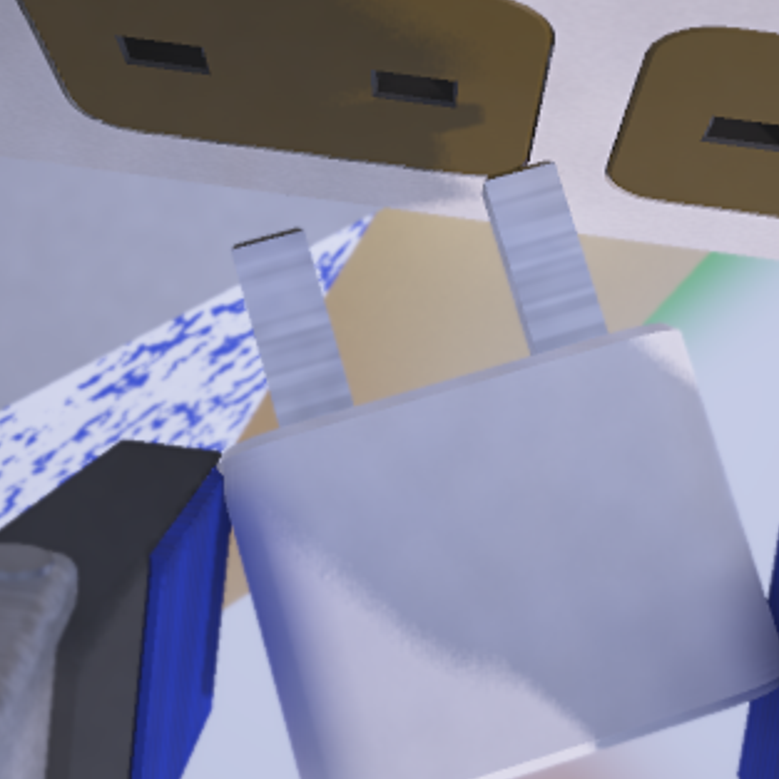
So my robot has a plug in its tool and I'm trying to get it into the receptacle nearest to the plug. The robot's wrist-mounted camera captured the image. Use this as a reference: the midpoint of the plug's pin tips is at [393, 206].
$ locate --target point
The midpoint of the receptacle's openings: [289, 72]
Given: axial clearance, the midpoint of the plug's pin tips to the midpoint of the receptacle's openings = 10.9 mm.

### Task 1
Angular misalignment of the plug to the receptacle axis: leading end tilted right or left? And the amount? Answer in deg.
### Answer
Left, 24°

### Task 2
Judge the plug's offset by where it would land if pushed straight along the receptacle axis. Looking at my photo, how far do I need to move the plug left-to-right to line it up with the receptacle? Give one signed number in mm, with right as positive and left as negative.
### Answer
-10.6 mm

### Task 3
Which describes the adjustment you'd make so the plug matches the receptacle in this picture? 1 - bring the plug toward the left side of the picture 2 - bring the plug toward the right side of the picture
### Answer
1

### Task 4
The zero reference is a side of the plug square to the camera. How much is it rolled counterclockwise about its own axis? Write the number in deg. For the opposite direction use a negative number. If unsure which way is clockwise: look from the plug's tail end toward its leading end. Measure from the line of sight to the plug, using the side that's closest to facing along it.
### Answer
-4

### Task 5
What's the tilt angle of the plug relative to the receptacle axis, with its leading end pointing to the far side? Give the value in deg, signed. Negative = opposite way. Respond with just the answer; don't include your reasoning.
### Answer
-5

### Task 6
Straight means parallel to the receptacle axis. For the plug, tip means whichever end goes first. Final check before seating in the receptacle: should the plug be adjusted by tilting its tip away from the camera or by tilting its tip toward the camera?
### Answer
It should be adjusted by tilting its tip 5° away from the camera.
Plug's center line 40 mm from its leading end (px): [528, 665]
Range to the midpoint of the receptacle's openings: 12.8 cm
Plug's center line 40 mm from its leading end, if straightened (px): [321, 684]
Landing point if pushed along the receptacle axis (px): [410, 91]
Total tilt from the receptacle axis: 25°
